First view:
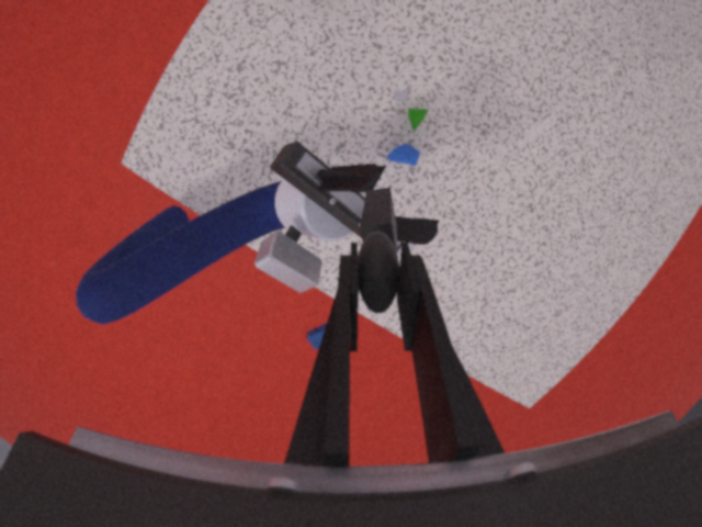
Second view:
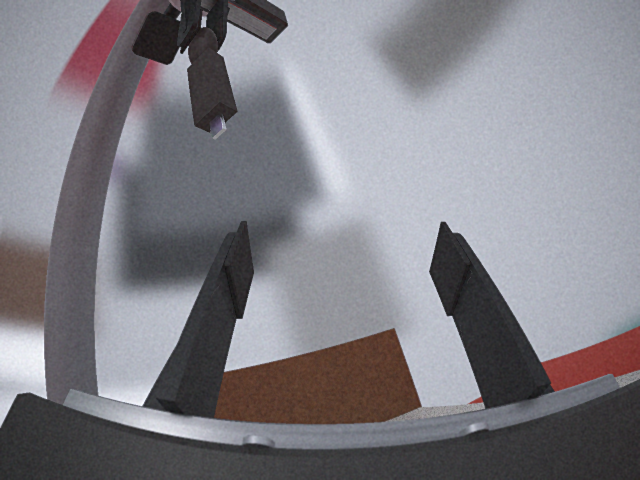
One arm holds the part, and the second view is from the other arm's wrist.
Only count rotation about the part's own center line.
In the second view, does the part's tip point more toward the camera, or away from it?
toward

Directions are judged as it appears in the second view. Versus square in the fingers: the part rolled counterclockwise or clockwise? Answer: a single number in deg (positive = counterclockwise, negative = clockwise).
-11
